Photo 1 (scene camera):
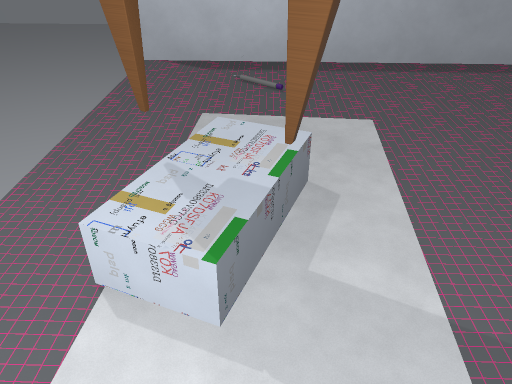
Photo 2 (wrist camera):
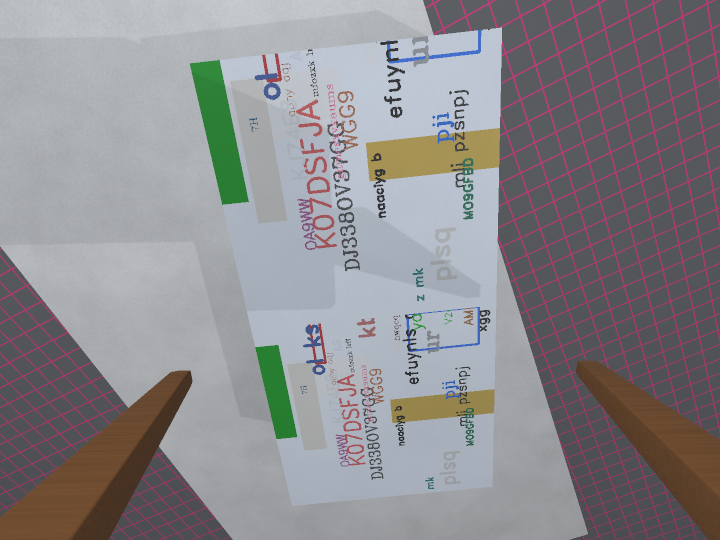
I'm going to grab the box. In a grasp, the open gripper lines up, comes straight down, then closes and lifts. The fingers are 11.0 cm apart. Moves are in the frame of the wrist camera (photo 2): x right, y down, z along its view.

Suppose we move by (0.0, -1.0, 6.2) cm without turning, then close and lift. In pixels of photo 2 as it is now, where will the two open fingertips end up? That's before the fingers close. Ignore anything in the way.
(250, 315) and (500, 309)

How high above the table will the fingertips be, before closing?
2.1 cm

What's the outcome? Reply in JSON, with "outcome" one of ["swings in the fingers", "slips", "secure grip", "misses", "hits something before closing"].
{"outcome": "secure grip"}
